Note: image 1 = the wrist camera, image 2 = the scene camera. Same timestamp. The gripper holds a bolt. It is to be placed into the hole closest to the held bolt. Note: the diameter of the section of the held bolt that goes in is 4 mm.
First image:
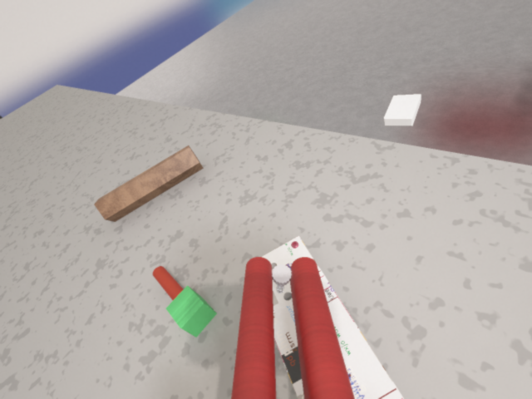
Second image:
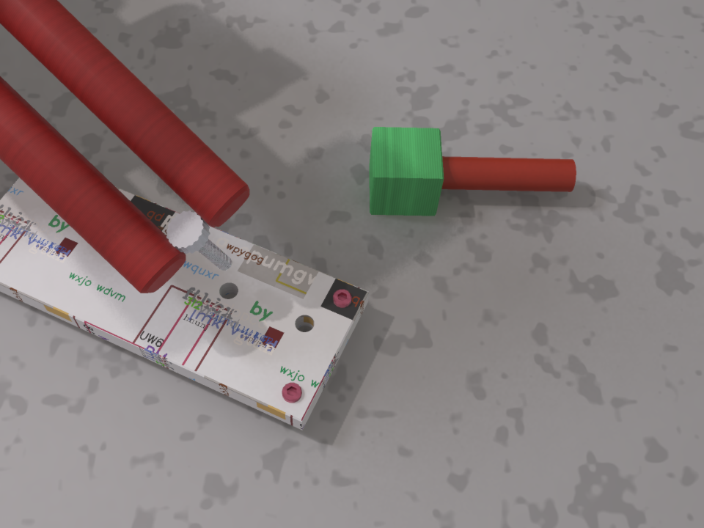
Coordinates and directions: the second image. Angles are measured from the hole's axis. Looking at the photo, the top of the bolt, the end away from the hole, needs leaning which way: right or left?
right
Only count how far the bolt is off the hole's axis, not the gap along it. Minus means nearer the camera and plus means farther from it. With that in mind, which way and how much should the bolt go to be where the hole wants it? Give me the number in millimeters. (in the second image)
-1.5 mm
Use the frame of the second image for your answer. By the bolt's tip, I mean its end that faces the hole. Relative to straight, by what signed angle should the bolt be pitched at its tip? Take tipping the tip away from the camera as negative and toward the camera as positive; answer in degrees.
+5°
